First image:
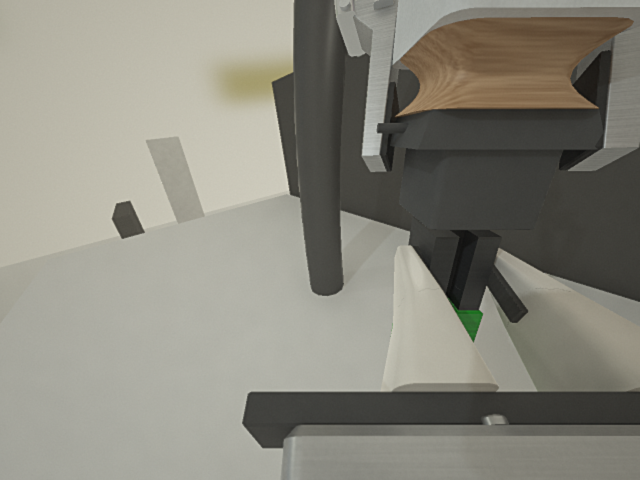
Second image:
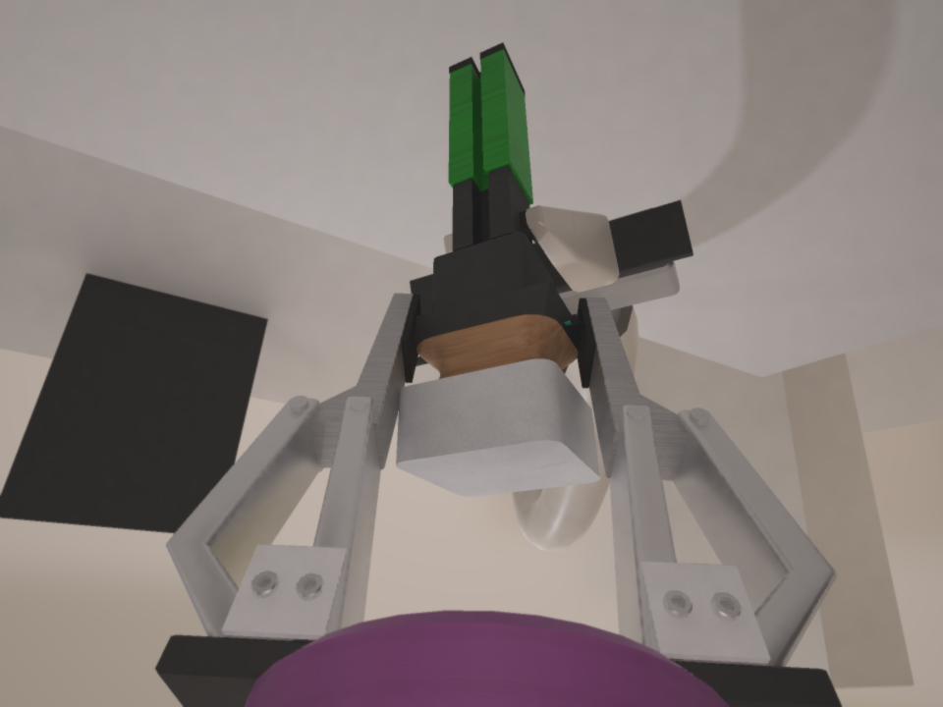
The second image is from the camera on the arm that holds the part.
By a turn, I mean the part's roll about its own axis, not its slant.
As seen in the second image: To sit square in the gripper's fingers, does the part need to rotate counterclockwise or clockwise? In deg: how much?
clockwise, 23.8 degrees
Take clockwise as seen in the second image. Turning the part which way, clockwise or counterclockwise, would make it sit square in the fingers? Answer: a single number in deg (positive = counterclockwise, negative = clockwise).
-23.8
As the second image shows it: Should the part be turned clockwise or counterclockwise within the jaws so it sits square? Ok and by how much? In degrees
clockwise, 23.8 degrees
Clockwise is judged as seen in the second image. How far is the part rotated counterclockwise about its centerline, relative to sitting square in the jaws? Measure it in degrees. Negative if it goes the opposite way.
23.8
